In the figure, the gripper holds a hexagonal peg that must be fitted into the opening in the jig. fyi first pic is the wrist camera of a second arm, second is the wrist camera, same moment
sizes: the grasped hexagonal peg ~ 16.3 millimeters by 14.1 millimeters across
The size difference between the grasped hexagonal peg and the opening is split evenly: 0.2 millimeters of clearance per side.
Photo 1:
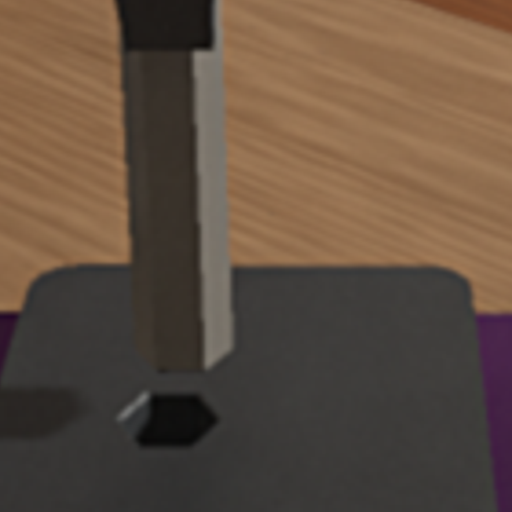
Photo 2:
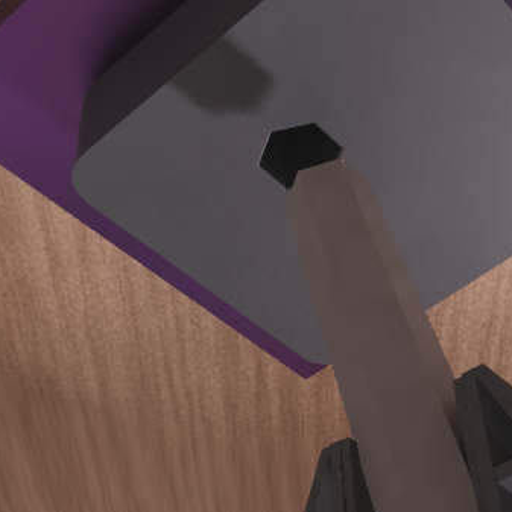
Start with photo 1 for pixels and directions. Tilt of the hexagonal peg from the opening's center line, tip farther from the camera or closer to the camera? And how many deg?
Closer, 6.6 degrees
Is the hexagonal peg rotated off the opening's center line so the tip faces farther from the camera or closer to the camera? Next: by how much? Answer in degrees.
Closer, 6.6 degrees
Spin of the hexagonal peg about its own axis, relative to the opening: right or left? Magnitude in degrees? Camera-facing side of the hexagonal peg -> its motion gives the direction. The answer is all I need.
Right, 1.3 degrees
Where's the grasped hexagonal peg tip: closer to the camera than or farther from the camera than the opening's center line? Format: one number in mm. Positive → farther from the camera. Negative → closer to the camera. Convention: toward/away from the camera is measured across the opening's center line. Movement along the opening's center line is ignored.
2.6
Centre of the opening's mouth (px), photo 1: (169, 418)
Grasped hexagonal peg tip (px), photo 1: (183, 354)
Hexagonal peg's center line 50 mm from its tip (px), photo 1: (171, 69)
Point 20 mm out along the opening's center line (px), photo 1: (163, 317)
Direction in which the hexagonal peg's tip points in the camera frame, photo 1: [0.02, 0.95, 0.31]
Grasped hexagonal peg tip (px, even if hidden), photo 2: (326, 191)
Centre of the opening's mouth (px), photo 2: (299, 157)
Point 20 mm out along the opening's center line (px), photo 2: (310, 224)
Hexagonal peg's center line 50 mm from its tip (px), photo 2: (396, 386)
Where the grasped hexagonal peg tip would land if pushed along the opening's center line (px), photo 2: (319, 156)
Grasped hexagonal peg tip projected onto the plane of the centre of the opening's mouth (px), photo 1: (186, 408)
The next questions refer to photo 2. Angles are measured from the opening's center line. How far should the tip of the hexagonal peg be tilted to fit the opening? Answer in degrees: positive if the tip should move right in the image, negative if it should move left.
+5.5°
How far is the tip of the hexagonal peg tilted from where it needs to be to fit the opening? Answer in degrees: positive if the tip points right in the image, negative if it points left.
-5.5°
